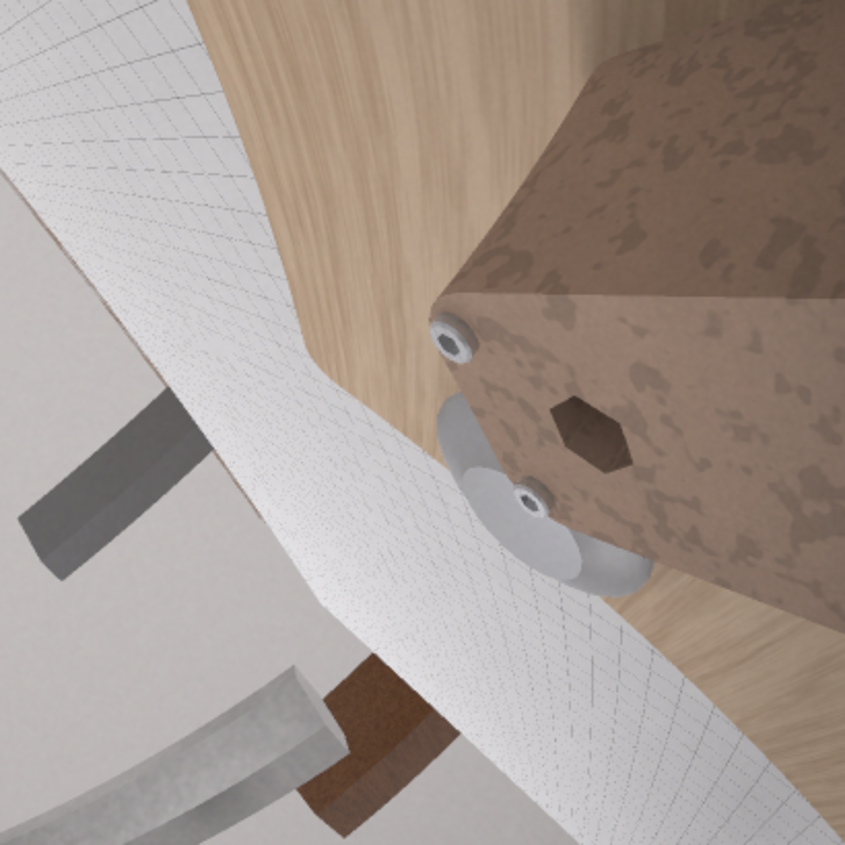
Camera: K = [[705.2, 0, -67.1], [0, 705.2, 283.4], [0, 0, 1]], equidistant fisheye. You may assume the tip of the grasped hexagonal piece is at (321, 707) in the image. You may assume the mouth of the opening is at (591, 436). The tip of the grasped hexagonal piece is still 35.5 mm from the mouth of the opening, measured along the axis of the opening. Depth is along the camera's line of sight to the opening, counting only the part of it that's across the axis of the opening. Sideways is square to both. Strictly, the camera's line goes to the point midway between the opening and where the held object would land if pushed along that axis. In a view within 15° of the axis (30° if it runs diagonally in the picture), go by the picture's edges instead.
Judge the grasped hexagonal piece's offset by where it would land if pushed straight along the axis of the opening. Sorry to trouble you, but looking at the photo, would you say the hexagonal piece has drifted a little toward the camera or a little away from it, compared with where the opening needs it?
away
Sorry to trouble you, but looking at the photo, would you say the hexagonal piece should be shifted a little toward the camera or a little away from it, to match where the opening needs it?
toward
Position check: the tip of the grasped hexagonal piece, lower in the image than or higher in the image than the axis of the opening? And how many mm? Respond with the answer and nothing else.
higher, 2.7 mm
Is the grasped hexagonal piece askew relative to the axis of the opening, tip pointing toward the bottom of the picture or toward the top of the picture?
down
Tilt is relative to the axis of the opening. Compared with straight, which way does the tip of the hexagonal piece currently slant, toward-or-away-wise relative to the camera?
Toward the camera
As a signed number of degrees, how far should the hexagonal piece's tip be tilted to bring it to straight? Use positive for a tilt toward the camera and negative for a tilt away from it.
-7°
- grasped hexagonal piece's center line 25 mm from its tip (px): (93, 840)
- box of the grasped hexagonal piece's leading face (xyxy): [294, 665, 349, 750]
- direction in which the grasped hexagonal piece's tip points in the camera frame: [0.74, -0.65, -0.17]
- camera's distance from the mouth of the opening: 7.7 cm
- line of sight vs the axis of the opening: 61°
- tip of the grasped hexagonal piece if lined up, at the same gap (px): (340, 728)
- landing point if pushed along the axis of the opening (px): (567, 426)
